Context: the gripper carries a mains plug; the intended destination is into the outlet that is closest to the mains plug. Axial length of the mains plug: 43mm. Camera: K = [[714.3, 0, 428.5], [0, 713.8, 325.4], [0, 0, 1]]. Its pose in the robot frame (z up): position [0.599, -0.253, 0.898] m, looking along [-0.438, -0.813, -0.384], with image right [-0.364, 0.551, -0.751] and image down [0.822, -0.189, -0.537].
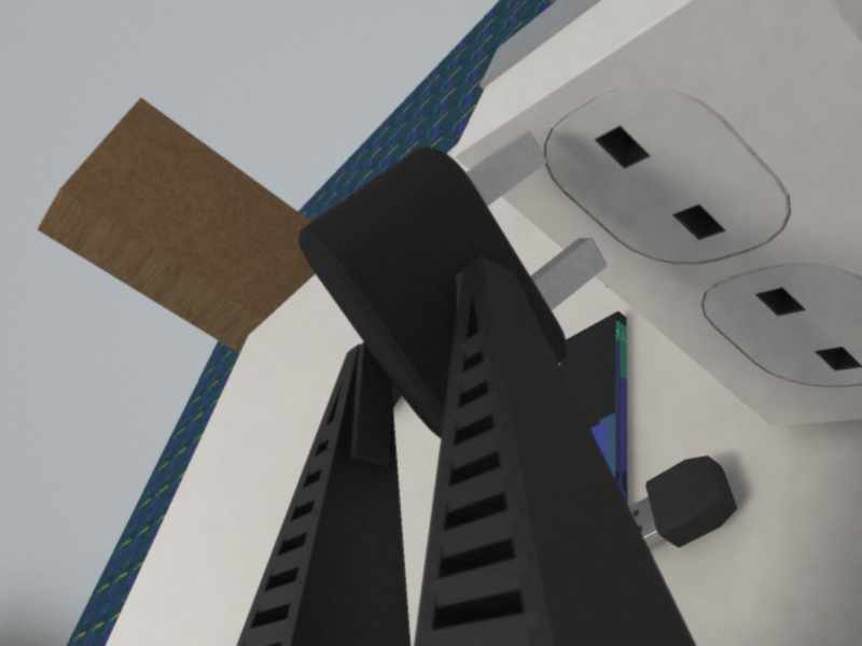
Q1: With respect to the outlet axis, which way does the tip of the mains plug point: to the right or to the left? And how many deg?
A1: 29 degrees right
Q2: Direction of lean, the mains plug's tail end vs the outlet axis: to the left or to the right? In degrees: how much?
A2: 29 degrees left
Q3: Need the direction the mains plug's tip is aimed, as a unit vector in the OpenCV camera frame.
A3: [0.77, -0.60, 0.22]
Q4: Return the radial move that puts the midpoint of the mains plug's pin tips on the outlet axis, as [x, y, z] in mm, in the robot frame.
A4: [0.0, 9.8, -11.9]
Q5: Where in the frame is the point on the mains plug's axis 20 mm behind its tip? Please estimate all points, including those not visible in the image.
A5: (481, 264)
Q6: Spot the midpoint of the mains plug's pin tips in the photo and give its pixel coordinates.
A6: (565, 199)
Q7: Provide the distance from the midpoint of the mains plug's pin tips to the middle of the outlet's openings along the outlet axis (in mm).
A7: 9
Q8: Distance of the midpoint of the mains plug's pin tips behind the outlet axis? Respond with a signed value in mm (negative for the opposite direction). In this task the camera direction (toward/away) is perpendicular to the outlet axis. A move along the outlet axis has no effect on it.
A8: +1
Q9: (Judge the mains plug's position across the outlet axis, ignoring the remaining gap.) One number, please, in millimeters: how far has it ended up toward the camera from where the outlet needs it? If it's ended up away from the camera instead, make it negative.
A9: -1 mm
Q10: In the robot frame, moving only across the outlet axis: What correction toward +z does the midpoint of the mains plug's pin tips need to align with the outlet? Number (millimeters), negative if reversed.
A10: -12
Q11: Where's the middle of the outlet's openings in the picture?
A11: (661, 186)
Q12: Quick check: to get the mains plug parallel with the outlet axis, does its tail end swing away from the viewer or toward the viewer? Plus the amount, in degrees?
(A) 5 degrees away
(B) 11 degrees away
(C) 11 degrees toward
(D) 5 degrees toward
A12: D
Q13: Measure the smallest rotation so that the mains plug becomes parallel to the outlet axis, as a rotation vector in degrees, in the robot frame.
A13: [0, 21, 21]
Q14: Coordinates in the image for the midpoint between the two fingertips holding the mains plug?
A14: (422, 316)
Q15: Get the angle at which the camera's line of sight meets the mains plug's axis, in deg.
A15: 63
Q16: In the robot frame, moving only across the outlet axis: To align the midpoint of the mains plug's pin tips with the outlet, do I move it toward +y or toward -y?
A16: +y
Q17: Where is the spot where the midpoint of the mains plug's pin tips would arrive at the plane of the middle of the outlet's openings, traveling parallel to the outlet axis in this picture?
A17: (578, 165)
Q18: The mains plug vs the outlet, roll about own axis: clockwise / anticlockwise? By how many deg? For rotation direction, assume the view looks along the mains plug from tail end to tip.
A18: 0 degrees
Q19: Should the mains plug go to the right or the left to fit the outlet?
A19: It should go to the right.
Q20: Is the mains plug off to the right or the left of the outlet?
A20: It's off to the left.
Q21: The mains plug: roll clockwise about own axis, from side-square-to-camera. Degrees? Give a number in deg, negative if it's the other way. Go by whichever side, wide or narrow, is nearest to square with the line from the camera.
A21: +15
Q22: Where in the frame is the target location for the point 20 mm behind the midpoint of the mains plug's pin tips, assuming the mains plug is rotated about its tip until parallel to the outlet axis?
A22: (531, 289)
